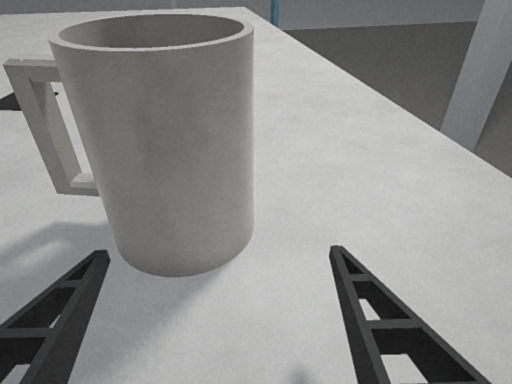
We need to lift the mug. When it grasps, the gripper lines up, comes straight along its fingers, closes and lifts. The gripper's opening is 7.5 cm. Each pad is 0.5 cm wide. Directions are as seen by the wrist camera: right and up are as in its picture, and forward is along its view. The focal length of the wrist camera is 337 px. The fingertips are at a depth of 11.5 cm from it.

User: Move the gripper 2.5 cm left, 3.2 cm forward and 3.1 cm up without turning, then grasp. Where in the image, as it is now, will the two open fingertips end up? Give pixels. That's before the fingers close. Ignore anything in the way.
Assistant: (84, 169) and (257, 167)

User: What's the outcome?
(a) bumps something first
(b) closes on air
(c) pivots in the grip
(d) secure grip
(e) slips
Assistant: d
